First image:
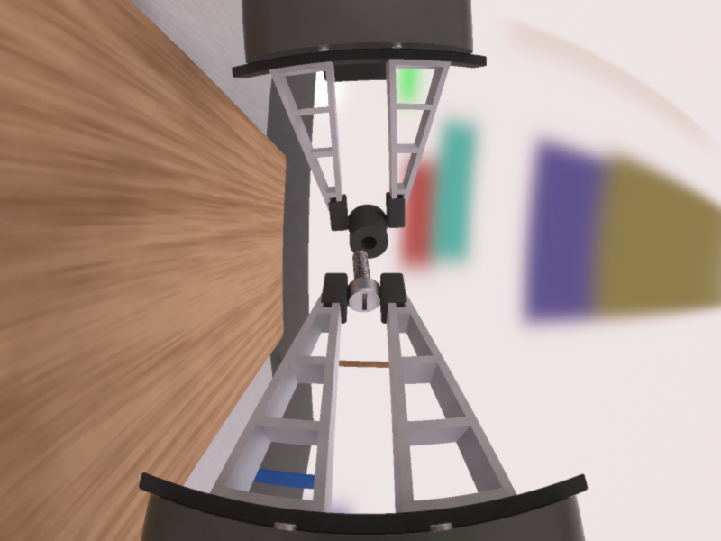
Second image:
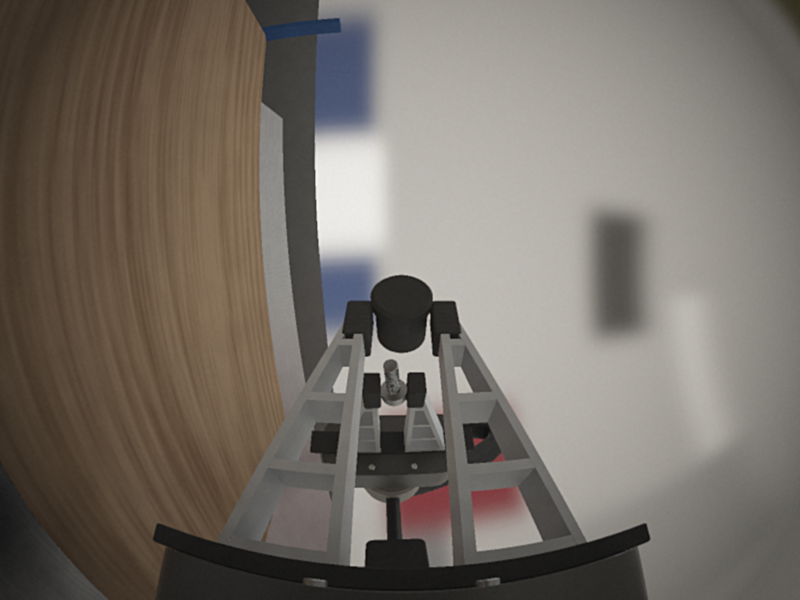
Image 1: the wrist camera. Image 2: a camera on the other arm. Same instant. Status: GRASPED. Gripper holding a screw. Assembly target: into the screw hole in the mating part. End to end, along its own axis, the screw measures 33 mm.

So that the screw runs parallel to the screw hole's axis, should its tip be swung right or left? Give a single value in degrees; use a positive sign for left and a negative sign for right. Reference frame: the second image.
-2.6
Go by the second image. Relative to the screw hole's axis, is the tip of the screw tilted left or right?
Left
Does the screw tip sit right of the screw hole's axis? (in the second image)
No
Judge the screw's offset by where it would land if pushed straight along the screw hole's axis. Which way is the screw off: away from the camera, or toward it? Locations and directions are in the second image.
toward
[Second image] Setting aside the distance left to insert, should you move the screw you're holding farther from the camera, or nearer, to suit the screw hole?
Farther
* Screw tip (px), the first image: (359, 256)
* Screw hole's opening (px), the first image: (368, 243)
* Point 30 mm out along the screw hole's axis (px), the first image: (371, 276)
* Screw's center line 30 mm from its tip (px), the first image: (364, 296)
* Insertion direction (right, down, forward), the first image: [-0.02, -0.64, 0.77]
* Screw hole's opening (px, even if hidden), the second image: (401, 333)
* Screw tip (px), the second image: (390, 364)
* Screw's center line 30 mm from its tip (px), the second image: (394, 392)
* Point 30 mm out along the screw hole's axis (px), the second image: (401, 367)
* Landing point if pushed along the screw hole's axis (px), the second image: (389, 341)
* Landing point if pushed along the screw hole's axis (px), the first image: (359, 236)
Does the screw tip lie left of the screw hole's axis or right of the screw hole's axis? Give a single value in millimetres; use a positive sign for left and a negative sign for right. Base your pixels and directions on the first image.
5
